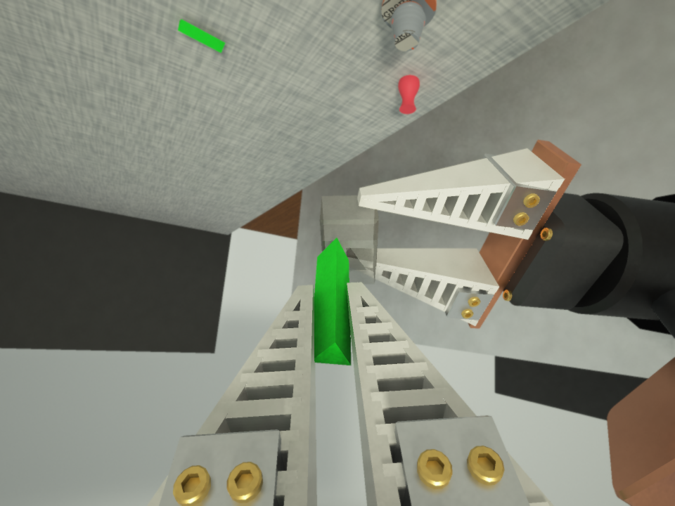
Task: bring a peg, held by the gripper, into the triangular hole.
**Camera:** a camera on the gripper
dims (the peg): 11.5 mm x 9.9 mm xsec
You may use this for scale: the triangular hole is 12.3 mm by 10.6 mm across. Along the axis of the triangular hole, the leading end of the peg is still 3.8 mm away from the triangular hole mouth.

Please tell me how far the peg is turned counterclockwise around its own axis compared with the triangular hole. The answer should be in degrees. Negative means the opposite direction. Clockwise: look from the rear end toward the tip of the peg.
-9

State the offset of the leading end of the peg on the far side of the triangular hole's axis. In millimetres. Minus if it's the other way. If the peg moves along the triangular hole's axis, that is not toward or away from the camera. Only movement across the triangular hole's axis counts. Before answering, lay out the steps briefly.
Tip at [334, 251], triangular hole at [349, 263]
Gap along the axis ≈ 3.8 mm
Pushed straight in, it lands at [334, 245]
Its miss has a component of 18.5 px toward the camera
Scale that way ≈ 2.11 px/mm
Offset = 18.5 / 2.11 = 8.8 mm
Answer: -8.8

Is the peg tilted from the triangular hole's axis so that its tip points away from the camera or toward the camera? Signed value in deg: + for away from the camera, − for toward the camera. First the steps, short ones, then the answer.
If it were straight, the peg would be seen about 38° from end-on
It's seen about 41° from end-on
Its rear end leans 41 - 38 = 3° away from the camera, so its tip points toward the camera
Answer: -3
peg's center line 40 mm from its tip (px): [332, 348]
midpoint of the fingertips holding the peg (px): [330, 291]
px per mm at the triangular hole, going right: 2.7
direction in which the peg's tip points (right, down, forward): [0.01, -0.65, 0.76]
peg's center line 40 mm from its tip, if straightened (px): [331, 344]
